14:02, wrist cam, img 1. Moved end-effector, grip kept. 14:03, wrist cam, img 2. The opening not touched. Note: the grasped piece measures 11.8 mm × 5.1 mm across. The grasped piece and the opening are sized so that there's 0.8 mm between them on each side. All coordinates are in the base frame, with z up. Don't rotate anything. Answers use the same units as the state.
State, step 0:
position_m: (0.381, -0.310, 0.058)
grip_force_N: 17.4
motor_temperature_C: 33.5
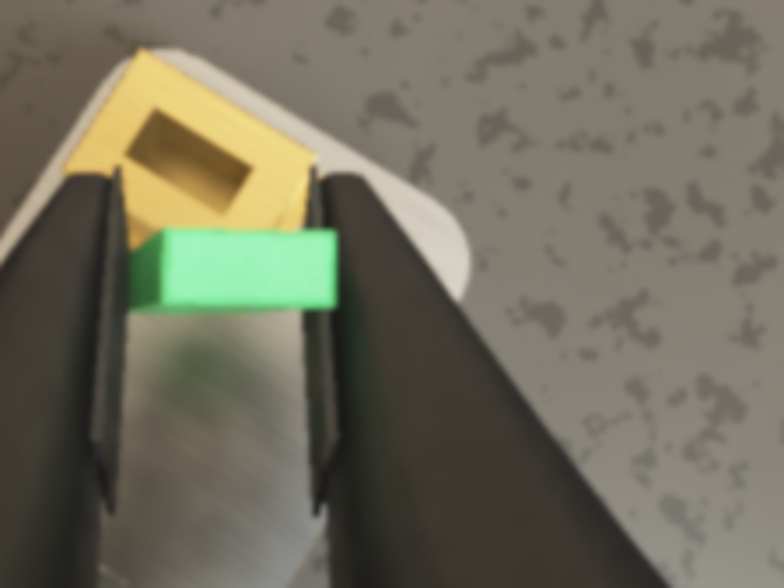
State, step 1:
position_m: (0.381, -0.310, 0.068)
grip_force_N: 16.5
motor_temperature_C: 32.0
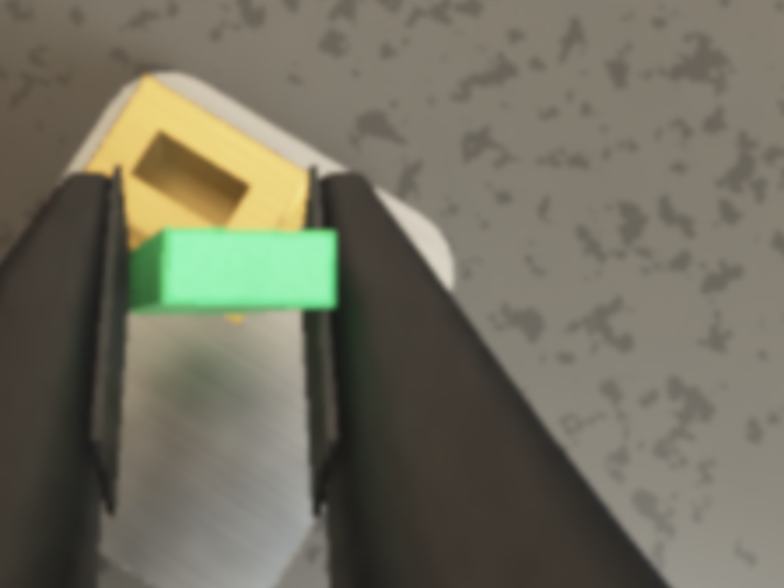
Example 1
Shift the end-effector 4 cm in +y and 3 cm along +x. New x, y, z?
(0.411, -0.270, 0.068)
